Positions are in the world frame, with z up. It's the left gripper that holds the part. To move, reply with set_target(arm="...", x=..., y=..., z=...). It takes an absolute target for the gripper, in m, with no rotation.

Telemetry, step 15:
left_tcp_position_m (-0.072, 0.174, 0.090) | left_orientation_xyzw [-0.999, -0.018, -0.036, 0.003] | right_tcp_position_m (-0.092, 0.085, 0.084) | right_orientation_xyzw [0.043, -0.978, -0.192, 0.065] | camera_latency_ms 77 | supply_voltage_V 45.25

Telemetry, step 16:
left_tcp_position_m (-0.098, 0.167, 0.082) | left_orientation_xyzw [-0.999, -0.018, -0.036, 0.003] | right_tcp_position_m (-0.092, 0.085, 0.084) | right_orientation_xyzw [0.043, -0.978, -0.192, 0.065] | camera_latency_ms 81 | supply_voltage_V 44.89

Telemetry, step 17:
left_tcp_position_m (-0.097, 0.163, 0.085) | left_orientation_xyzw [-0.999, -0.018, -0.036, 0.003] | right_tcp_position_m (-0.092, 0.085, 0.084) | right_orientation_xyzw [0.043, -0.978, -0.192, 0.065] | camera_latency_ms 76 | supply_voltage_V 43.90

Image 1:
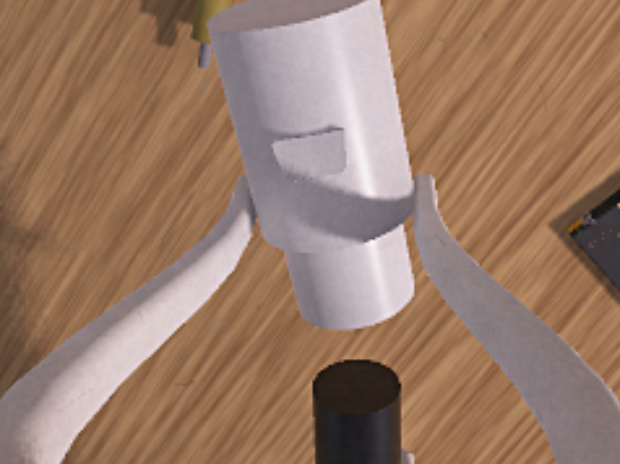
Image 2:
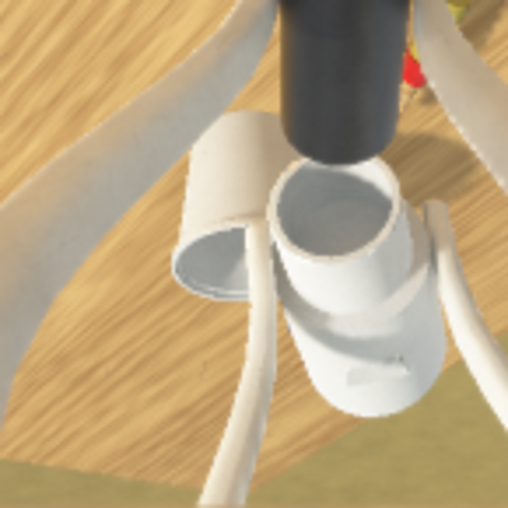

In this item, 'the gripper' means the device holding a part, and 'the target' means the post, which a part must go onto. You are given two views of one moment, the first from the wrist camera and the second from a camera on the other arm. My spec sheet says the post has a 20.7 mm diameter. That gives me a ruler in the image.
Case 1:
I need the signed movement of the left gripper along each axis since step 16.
(0.001, -0.004, 0.003)
